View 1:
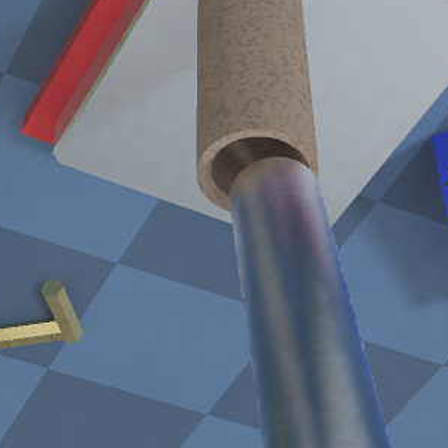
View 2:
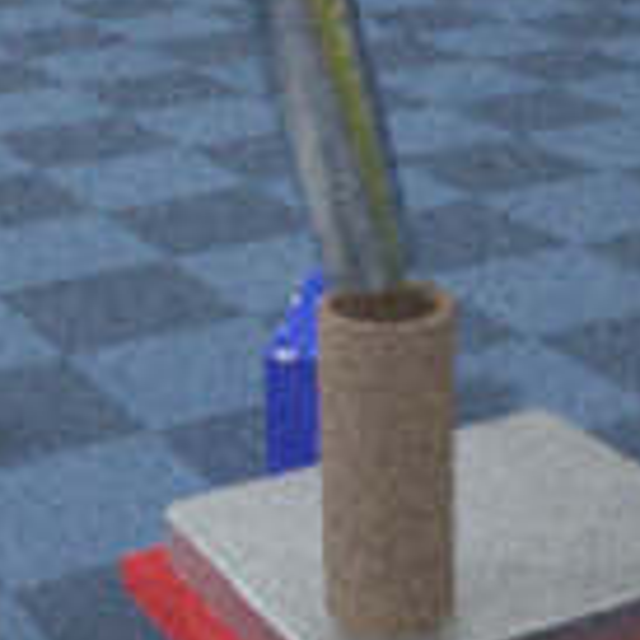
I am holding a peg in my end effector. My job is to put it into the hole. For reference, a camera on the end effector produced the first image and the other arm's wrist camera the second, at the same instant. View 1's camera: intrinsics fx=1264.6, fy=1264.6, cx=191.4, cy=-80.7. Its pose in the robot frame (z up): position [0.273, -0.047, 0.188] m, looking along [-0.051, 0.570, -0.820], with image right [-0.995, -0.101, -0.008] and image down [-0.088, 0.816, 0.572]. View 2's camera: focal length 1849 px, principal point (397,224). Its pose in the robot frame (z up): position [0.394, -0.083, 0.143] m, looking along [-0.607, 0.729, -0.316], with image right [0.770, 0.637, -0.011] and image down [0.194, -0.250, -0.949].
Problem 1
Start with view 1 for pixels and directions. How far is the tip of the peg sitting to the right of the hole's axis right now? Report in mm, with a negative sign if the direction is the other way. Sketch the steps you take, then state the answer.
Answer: Tip at (275,198), hole at (257,173)
Gap along the axis ≈ 4.6 mm
Pushed straight in, it lands at (273,174)
Its miss has a component of 16.1 px to the right
Scale that way ≈ 6.91 px/mm
Offset = 16.1 / 6.91 = 2.3 mm
So: 2.3
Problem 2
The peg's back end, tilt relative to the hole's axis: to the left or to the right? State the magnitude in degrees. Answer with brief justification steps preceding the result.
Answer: Tip at (275,198)
30 mm back along its center line: (301,327)
If it were straight, that would be at (286,382)
The difference has a component of 17.8 px to the right
At about 8.29 px/mm, that's 17.8 / 8.29 = 2.1 mm
Its back end leans asin(2.1 / 30) = 4° that way, so its tip points to the left
So: right, 4°
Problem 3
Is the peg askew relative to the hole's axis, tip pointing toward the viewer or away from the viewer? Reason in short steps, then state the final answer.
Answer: Tip at (275,198)
30 mm back along its center line: (301,327)
If it were straight, that would be at (286,382)
The difference has a component of 44.6 px toward the viewer
At about 5.15 px/mm, that's 44.6 / 5.15 = 8.7 mm
Its back end leans asin(8.7 / 30) = 17° that way, so its tip points away from the viewer
So: away
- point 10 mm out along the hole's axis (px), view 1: (260,227)
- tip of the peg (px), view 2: (370,265)
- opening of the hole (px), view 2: (386,302)
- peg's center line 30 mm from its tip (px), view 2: (314,58)
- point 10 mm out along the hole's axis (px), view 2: (385,228)
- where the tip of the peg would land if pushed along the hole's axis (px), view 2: (371,299)
